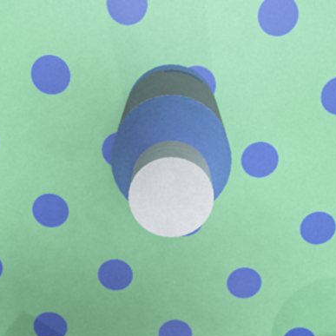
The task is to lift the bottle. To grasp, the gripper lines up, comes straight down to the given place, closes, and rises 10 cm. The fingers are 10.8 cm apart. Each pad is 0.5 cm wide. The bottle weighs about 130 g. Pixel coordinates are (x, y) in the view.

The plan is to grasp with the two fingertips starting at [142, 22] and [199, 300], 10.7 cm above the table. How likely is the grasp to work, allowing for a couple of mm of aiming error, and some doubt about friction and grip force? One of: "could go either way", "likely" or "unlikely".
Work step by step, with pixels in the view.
Way in: clear.
The fingers overlap it by 2.5 cm from their tips.
Width at the pads: 3.0 cm
Once gripped, the pads press on it about 30° from head-on.
Weight: about 130 g
Center of mass: [171, 138], 0.1 cm horizontally from the middle of where it's gripped
The pads can hold that.
Answer: likely
